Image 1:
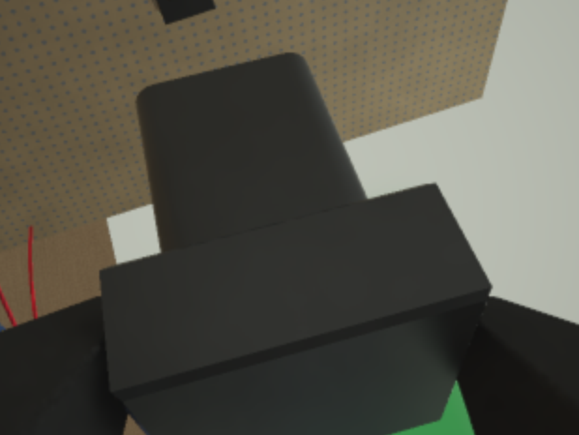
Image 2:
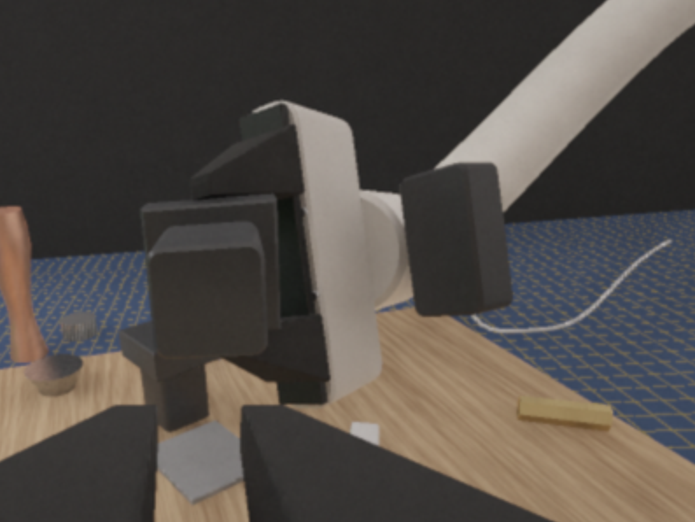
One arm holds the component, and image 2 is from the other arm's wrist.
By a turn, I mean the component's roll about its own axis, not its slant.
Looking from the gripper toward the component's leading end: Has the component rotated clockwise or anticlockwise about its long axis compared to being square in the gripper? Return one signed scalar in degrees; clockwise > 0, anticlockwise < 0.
-5

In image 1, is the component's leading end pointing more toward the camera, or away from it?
Away

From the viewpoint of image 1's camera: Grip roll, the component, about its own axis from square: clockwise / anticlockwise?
Anticlockwise

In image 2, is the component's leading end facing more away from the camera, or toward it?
Toward

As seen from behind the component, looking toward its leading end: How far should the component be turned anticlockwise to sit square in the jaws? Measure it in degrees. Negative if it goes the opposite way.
-5
